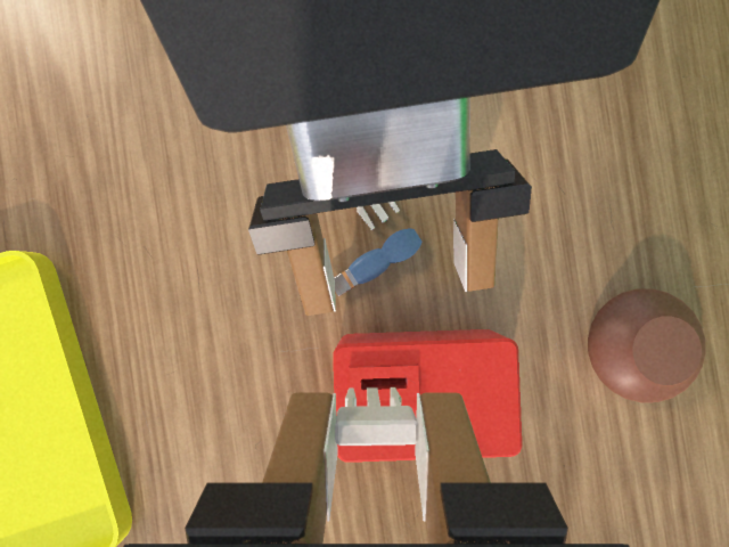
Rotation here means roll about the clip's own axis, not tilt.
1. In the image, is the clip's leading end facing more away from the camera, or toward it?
Away
